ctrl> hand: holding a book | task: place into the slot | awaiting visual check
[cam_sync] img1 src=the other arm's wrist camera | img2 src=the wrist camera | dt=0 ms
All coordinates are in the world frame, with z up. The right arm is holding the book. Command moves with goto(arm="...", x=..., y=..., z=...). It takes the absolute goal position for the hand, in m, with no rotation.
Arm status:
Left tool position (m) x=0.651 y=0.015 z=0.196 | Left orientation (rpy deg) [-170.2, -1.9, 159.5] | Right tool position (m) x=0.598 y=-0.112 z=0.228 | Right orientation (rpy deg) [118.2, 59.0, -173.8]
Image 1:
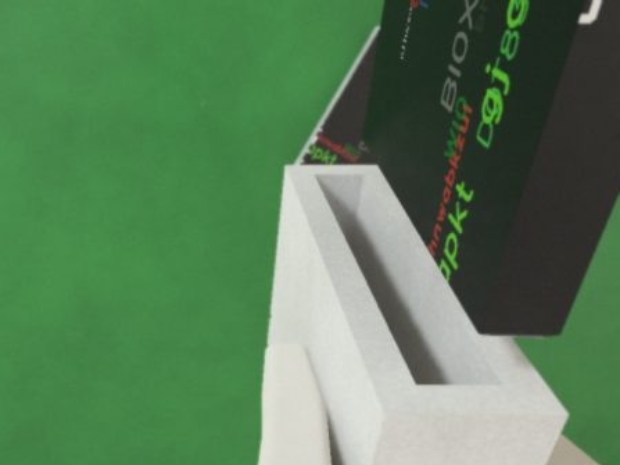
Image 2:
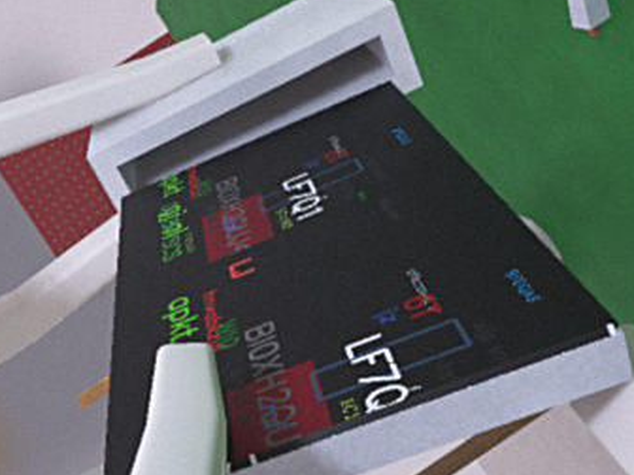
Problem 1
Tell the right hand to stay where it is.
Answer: goto(arm="right", x=0.598, y=-0.112, z=0.228)
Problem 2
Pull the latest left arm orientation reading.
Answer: [-170.2, -1.9, 159.5]
